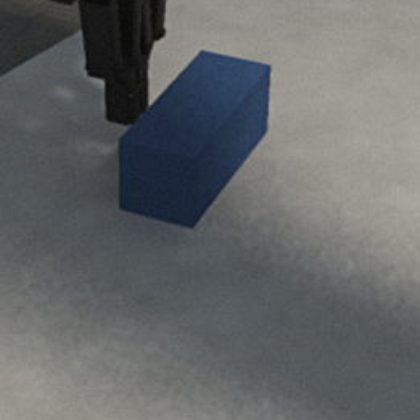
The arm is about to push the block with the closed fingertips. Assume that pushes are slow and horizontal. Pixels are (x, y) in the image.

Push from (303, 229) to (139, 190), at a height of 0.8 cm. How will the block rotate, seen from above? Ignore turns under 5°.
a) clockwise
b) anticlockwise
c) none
a
